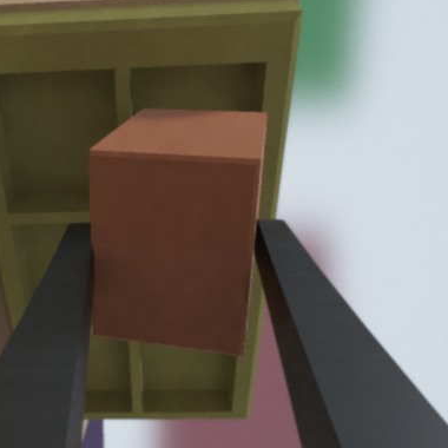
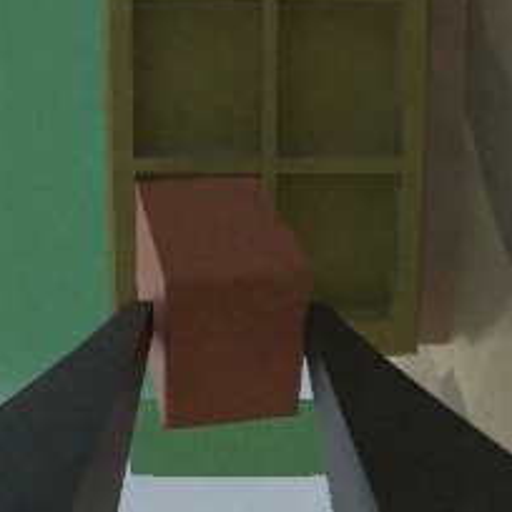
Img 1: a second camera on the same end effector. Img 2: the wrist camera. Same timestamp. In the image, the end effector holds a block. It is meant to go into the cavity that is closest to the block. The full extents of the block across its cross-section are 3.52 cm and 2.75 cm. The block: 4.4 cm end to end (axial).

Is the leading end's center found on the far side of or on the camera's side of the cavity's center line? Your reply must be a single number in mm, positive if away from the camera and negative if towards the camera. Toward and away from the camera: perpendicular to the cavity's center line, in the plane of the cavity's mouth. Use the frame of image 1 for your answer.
4
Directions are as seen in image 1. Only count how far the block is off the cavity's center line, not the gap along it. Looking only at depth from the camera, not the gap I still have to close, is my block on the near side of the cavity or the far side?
It's on the far side.
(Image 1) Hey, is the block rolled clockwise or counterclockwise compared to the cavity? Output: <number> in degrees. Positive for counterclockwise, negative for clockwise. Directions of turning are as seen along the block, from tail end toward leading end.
-1
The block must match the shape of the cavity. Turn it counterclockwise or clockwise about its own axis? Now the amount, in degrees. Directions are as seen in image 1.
1° counterclockwise
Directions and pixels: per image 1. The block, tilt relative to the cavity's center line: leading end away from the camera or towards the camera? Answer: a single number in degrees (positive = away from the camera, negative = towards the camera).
16
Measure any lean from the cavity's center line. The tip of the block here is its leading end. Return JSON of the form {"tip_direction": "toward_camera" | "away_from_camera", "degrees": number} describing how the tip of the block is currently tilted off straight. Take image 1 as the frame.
{"tip_direction": "away_from_camera", "degrees": 16}
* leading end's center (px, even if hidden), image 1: (200, 185)
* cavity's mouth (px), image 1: (195, 142)
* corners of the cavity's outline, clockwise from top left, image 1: (129, 67), (266, 61), (252, 206), (135, 210)
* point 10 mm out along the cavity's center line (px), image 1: (198, 160)
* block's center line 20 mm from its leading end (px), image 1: (188, 212)
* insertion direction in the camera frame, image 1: [0.04, -0.58, 0.81]
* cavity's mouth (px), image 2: (197, 249)
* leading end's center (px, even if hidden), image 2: (194, 246)
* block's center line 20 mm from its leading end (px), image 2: (211, 290)
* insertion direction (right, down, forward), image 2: [0.00, -0.16, 0.99]
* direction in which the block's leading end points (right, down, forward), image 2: [-0.22, -0.38, 0.90]
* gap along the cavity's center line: 14 mm
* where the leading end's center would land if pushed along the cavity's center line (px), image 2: (197, 232)
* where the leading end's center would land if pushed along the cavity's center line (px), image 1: (195, 158)
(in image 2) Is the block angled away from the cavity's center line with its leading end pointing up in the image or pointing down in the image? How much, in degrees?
14° up
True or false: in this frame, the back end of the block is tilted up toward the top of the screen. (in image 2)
False
